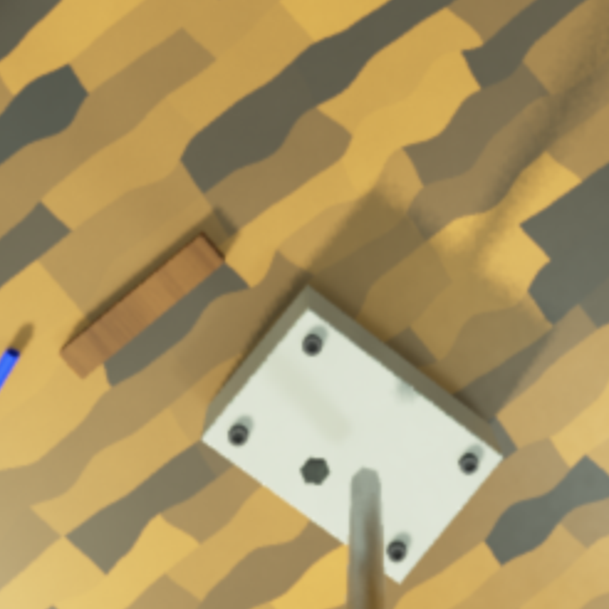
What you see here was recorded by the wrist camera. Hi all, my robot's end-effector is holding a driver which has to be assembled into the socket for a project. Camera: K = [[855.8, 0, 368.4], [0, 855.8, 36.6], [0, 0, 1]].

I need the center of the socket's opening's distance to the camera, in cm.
20.2 cm
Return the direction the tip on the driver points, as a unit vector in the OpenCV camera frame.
[0.00, 0.00, 1.00]
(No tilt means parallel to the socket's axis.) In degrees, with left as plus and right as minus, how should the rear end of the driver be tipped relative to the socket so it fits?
-4°
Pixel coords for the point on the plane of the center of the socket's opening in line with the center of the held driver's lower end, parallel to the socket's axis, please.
x=362, y=456
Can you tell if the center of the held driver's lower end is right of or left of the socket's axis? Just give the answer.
right
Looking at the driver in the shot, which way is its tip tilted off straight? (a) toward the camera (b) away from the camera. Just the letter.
b
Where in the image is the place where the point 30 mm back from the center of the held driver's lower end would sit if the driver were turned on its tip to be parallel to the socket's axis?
x=381, y=586
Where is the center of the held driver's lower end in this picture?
x=366, y=480
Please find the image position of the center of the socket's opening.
x=315, y=471
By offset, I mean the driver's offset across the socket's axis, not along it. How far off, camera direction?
2 mm too close to the camera.
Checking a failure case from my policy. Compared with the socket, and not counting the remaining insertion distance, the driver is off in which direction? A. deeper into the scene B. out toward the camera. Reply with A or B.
B
